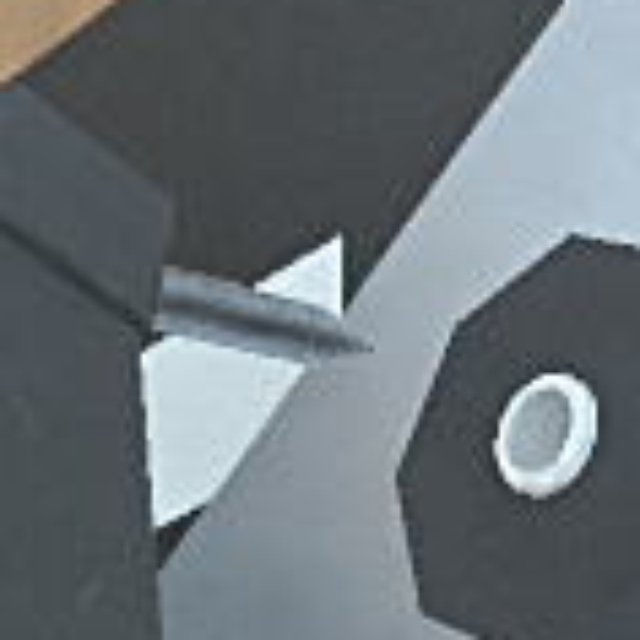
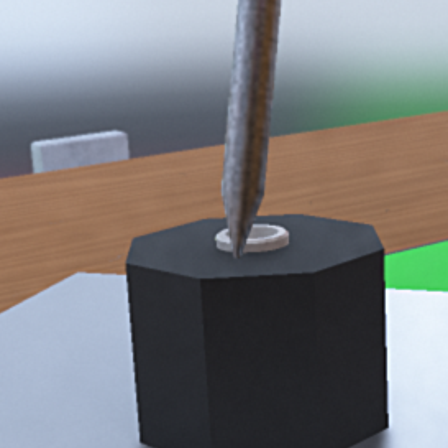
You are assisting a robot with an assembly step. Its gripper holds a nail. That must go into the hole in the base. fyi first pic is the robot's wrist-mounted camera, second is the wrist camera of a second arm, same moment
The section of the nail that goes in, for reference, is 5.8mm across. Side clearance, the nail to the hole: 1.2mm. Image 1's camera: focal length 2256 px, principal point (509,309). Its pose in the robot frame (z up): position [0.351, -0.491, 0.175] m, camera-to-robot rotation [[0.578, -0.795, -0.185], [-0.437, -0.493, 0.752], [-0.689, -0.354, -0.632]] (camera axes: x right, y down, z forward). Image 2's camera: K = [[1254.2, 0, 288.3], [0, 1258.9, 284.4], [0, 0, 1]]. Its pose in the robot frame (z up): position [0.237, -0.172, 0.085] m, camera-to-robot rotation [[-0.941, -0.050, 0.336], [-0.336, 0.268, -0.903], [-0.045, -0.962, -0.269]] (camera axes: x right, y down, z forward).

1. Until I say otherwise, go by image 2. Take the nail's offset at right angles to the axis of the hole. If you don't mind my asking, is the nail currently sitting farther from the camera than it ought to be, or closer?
closer
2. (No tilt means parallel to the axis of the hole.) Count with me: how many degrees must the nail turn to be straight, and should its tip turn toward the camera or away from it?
15 degrees, away from the camera.
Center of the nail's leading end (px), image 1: (370,350)
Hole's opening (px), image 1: (538,430)
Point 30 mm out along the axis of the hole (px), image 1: (286,311)
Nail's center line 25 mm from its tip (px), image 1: (198,307)
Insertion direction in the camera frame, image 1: [0.69, 0.35, 0.63]
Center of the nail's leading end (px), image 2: (236,258)
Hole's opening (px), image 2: (252,232)
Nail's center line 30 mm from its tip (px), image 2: (257,31)
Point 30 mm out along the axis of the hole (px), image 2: (241,31)
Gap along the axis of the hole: 2.4 mm
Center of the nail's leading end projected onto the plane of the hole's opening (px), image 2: (237,275)
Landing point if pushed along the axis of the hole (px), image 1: (388,358)
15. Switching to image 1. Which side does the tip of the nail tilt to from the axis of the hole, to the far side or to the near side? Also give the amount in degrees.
Far side, 15 degrees
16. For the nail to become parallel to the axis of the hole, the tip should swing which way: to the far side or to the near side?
Near side
